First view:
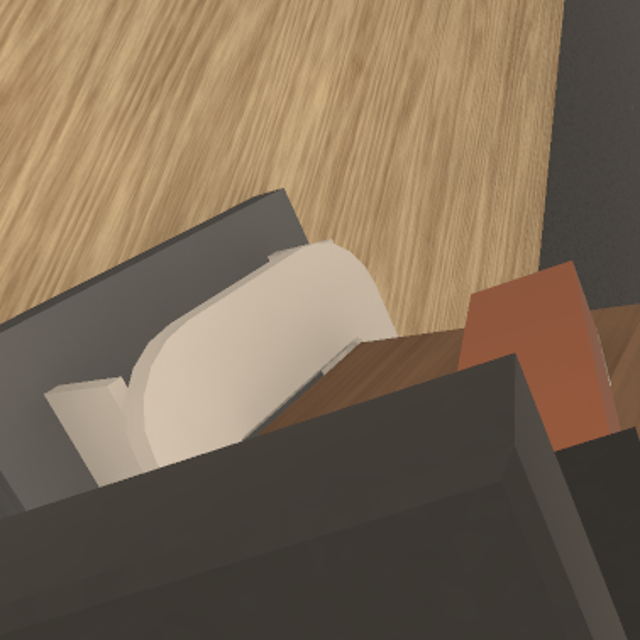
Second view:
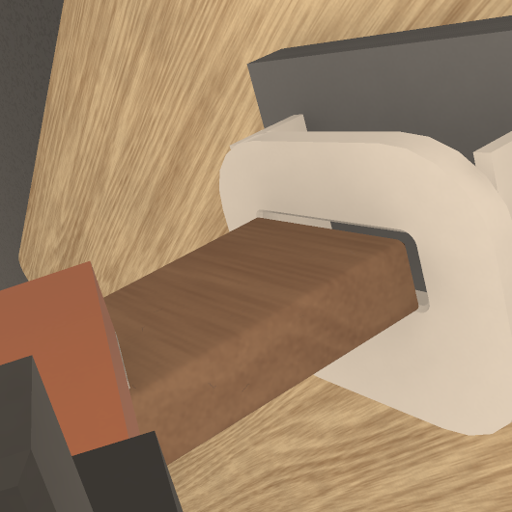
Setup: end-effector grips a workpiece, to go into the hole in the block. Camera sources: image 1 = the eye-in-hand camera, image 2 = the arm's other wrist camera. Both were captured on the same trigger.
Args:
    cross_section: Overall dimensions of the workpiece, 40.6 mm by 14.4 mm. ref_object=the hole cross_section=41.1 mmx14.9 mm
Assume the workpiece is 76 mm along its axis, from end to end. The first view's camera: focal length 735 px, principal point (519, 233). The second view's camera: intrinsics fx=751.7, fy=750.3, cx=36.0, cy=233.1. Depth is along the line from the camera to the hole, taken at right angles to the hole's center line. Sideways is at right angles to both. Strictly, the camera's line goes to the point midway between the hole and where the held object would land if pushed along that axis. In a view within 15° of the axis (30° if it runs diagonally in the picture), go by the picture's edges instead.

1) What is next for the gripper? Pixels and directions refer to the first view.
It's lined up and straight, so push it straight in.
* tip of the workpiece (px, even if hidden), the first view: (320, 414)
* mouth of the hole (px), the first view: (320, 414)
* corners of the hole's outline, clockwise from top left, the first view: (240, 445), (359, 339), (383, 391), (272, 506)
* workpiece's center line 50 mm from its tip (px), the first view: (512, 399)
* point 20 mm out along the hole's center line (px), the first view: (389, 409)
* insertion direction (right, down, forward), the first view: [-0.86, 0.18, 0.48]
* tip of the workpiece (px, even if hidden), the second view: (332, 256)
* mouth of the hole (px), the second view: (332, 256)
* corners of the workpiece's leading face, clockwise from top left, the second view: (262, 219), (404, 243), (417, 302), (276, 267)
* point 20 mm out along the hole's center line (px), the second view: (257, 298)
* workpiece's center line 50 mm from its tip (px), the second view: (131, 370)
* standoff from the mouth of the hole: 0.1 mm
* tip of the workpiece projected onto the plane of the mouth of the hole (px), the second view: (332, 256)
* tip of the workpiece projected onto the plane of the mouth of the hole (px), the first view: (320, 414)
